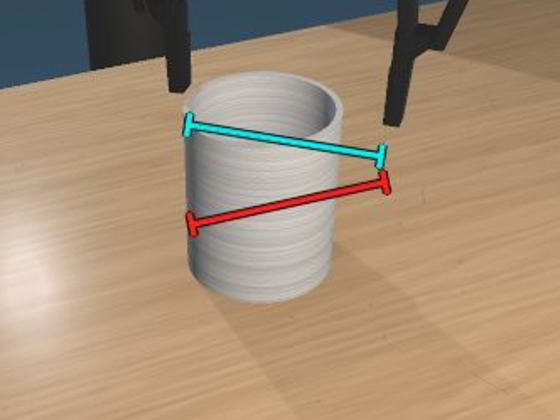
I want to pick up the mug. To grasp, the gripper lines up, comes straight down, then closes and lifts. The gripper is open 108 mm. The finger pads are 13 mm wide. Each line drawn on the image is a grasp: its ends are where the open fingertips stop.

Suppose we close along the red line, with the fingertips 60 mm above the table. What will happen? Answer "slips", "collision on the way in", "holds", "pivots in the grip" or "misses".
slips
